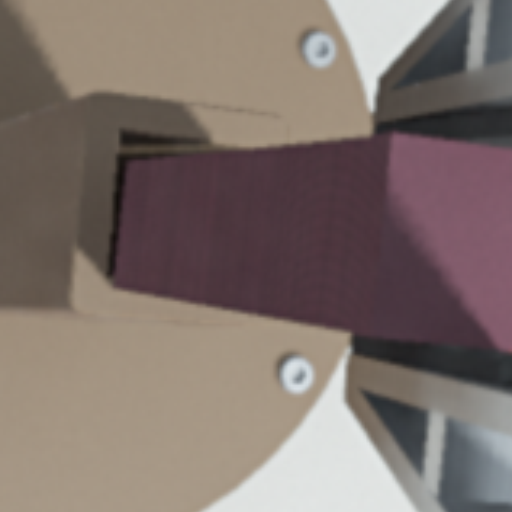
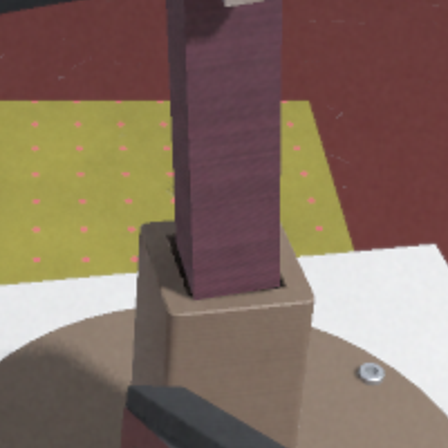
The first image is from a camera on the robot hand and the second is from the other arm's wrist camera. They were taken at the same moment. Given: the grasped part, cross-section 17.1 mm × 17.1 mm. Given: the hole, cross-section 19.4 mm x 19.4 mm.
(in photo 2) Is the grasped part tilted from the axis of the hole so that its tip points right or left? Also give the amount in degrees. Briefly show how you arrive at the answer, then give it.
Tip at (226, 264)
50 mm back along its center line: (223, 59)
If it were straight, that would be at (246, 48)
The difference has a component of 21.7 px left
At about 5.51 px/mm, that's 21.7 / 5.51 = 3.9 mm
Its tail end leans asin(3.9 / 50) = 4° that way, so its tip points right
Answer: 4° right

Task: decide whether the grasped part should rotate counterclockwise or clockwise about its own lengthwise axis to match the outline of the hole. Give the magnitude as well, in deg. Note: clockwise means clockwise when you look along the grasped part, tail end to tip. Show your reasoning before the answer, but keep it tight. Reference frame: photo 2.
Across its tip, its midline runs from (184, 270) to (268, 257)
Matched to the hole, that would run from (185, 271) to (268, 256)
So it's rolled about 1° clockwise
Answer: 1° counterclockwise

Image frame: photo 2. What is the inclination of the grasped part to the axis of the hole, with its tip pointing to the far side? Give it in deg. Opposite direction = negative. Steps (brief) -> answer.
Tip at (226, 264)
50 mm back along its center line: (223, 59)
If it were straight, that would be at (246, 48)
The difference has a component of 12.0 px to the near side
At about 2.79 px/mm, that's 12.0 / 2.79 = 4.3 mm
Its tail end leans asin(4.3 / 50) = 5° that way, so its tip points to the far side
Answer: 5
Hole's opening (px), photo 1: (183, 210)
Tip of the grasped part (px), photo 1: (182, 232)
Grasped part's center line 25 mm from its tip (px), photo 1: (238, 234)
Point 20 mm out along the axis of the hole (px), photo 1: (243, 203)
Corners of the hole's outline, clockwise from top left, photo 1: (121, 131), (254, 148), (243, 287), (109, 276)
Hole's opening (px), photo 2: (225, 260)
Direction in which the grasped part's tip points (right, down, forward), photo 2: [0.06, 0.83, 0.55]
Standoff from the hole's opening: 1.5 mm
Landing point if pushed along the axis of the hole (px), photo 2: (226, 270)
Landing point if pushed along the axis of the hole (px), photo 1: (177, 232)
